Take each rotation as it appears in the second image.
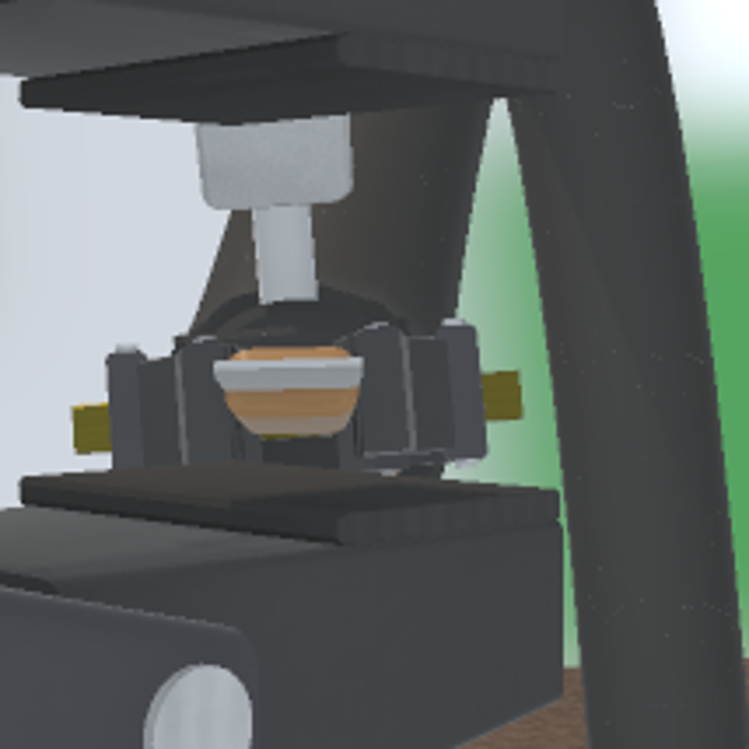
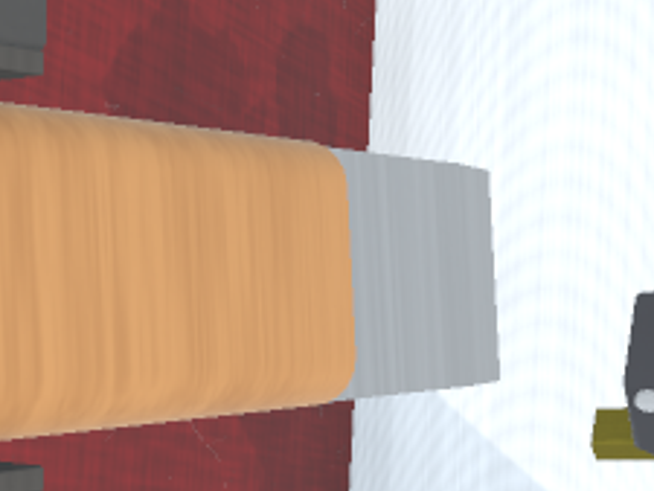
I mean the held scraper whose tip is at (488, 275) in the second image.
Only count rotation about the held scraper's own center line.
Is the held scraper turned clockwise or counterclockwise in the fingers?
Counterclockwise
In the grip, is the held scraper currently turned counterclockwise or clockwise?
Counterclockwise
